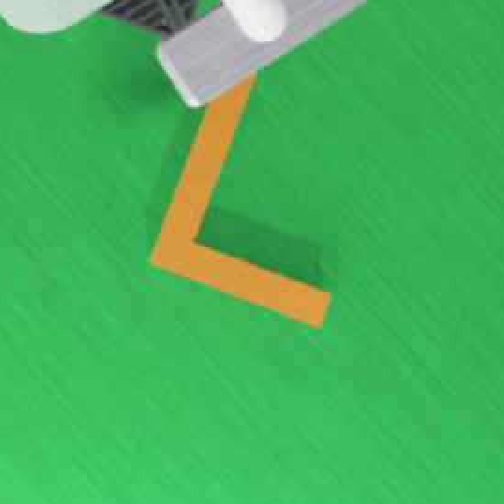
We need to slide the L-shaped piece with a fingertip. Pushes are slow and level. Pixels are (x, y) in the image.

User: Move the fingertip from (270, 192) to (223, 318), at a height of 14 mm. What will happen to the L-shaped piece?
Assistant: It slides, and turns clockwise by about 10° (seen from above).

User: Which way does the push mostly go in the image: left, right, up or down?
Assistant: down
